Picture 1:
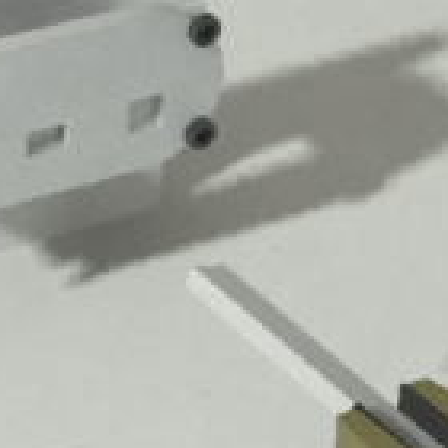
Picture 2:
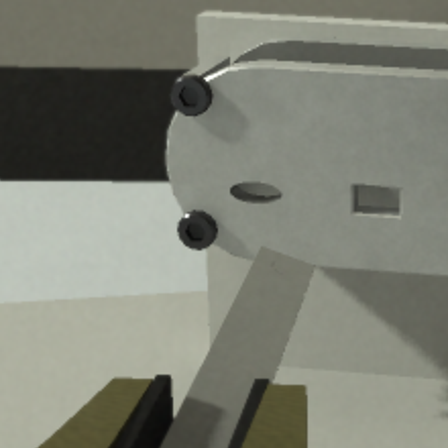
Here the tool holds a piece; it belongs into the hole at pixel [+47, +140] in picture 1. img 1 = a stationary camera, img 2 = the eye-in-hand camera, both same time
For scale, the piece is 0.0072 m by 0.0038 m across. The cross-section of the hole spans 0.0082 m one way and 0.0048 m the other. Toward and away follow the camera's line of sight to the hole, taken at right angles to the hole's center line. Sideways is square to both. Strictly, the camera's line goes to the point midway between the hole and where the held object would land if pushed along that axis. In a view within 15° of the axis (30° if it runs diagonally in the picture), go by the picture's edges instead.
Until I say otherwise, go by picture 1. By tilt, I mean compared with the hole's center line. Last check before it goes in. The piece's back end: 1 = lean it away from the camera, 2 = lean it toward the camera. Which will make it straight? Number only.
2

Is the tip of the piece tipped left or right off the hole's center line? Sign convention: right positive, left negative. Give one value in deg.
-5

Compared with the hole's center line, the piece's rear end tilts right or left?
right

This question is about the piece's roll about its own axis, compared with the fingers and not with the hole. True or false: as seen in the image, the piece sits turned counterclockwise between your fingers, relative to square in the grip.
False

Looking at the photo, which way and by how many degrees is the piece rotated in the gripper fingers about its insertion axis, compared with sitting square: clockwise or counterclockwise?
clockwise, 19°

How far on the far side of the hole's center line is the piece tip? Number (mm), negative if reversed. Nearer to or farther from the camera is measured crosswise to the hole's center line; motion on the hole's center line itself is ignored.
-7.3

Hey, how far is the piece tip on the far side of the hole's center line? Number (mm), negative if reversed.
-7.3

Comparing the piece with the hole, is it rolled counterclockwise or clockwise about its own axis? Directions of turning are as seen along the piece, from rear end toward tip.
clockwise

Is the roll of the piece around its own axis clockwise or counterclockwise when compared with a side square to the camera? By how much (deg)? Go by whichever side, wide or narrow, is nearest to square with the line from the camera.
31° counterclockwise
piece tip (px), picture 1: (205, 275)
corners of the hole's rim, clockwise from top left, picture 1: (27, 135), (67, 124), (66, 146), (27, 156)
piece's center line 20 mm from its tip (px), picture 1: (273, 333)
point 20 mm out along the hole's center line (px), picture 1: (94, 192)
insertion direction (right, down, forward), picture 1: [-0.54, -0.42, 0.73]
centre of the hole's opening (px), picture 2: (376, 201)
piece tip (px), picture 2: (283, 269)
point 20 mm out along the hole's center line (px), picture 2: (353, 235)
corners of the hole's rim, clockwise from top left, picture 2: (352, 185), (400, 189), (399, 216), (352, 213)
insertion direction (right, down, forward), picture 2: [0.13, -0.41, 0.90]
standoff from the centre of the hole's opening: 62.7 mm
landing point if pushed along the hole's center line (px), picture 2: (373, 151)
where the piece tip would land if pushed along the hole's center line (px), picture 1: (44, 103)

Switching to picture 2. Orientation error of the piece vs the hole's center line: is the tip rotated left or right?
left

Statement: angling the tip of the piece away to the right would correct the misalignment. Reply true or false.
true

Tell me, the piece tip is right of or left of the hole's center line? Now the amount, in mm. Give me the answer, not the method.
0.3 mm left
